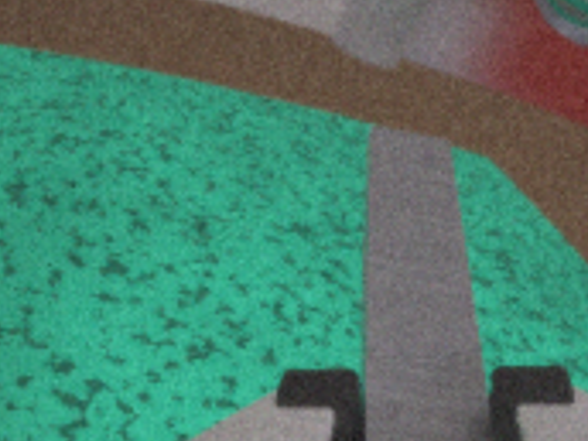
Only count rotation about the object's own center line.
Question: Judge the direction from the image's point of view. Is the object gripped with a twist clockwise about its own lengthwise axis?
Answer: Yes
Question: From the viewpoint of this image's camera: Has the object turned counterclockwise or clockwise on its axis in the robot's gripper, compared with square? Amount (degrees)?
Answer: 14° clockwise
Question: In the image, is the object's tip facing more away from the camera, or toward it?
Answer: Away
